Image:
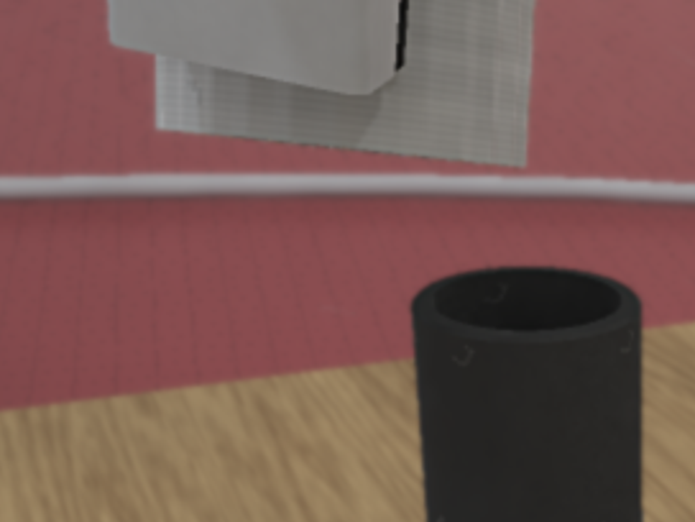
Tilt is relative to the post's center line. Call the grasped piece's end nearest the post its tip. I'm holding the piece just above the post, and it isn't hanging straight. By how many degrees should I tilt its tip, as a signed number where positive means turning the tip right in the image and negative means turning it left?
6°
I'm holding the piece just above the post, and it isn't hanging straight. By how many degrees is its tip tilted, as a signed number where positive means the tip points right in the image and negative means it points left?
-6°
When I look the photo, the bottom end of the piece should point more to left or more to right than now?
right
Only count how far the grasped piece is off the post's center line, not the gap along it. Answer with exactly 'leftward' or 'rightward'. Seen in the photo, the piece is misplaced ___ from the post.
leftward
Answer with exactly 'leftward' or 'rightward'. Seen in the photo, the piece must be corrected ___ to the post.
rightward
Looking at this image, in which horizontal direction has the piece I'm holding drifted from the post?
To the left.
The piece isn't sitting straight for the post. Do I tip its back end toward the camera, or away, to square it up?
Toward
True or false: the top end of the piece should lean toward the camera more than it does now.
True
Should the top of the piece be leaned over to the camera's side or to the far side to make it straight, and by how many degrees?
To the camera's side, 14 degrees.
